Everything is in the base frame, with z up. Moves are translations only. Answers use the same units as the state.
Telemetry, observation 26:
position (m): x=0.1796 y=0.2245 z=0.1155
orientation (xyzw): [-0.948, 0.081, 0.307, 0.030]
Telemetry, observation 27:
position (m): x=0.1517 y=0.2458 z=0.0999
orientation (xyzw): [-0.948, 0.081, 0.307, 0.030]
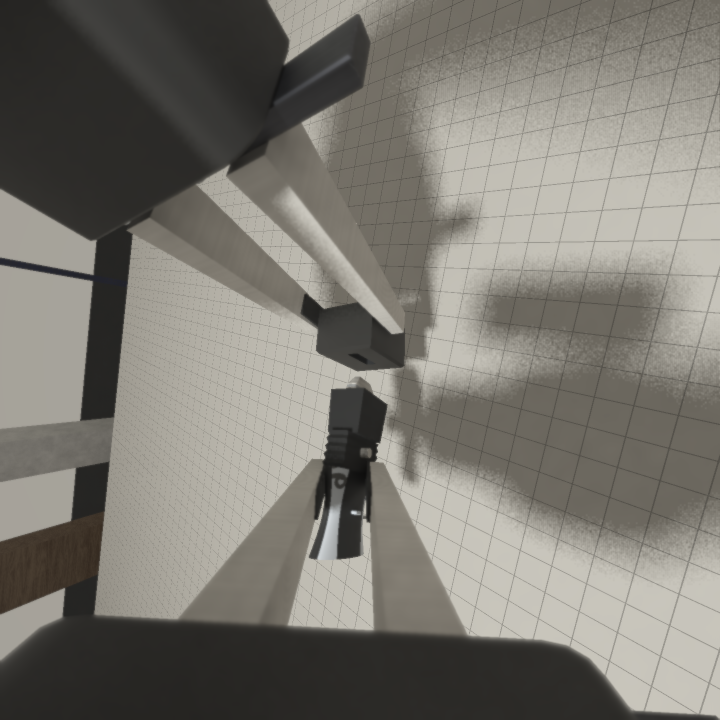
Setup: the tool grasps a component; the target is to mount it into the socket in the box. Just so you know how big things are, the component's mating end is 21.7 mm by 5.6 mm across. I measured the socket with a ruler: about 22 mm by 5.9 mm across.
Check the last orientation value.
[-0.948, 0.081, 0.307, 0.030]
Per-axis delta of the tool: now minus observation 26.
x=-0.0279 y=0.0213 z=-0.0156
